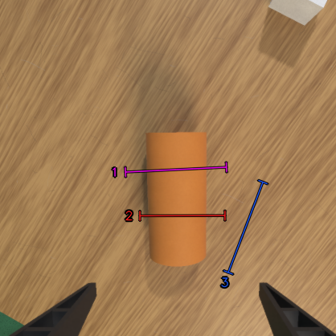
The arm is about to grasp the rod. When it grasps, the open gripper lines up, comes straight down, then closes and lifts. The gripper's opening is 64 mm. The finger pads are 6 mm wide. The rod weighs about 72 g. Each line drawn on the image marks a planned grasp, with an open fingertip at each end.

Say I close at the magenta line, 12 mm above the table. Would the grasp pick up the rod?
Yes
